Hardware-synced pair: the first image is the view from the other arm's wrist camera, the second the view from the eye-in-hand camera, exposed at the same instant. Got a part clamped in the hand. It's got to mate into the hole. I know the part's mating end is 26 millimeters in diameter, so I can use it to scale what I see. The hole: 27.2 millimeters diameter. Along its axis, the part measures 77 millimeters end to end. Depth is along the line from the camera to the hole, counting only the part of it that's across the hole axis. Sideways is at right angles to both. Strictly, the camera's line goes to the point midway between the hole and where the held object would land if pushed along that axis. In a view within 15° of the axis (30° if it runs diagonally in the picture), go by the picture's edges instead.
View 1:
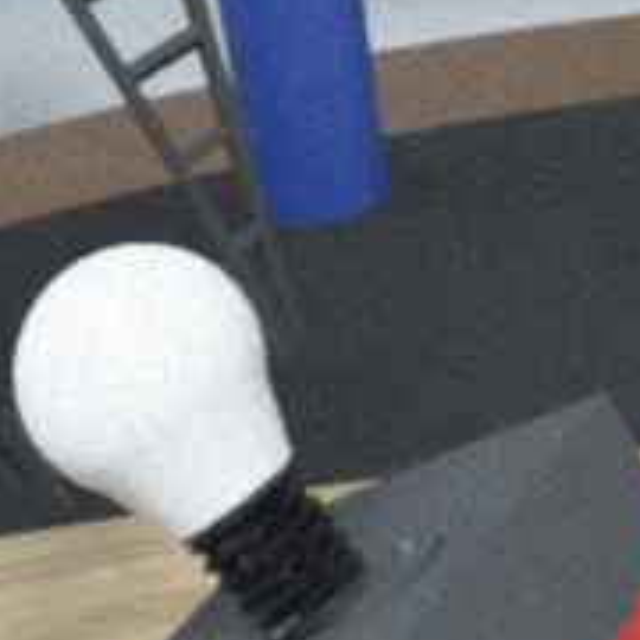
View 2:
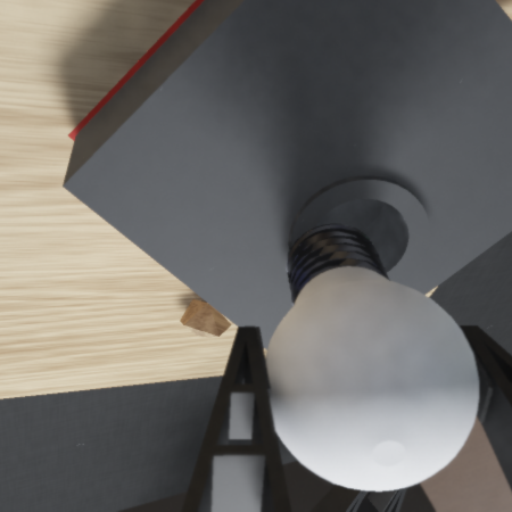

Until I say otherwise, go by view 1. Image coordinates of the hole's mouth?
(349, 582)
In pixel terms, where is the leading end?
(316, 607)
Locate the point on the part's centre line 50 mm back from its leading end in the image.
(154, 390)
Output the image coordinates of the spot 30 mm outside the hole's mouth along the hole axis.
(262, 452)
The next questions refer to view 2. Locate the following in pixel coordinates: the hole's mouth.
(359, 242)
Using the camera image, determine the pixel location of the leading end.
(331, 262)
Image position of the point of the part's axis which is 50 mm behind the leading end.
(363, 369)
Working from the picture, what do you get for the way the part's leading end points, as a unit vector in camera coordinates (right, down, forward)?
[0.05, -0.45, 0.89]
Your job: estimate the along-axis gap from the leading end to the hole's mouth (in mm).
1 mm
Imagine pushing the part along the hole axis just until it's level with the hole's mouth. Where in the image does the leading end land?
(330, 260)
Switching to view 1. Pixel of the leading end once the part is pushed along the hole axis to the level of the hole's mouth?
(320, 612)
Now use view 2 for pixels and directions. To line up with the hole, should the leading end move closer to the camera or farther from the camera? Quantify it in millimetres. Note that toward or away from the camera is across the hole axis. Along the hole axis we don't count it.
Closer, 2 mm
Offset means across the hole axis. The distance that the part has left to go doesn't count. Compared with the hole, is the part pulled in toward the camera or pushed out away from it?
Pushed out
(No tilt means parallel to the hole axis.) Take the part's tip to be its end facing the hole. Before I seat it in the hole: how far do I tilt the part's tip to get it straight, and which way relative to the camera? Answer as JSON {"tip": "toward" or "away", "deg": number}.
{"tip": "toward", "deg": 4}
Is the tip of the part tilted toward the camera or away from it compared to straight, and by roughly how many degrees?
Away from the camera, 4°
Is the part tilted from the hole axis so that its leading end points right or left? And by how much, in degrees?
Right, 1°
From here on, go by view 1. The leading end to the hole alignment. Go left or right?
Right
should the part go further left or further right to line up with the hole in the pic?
further right
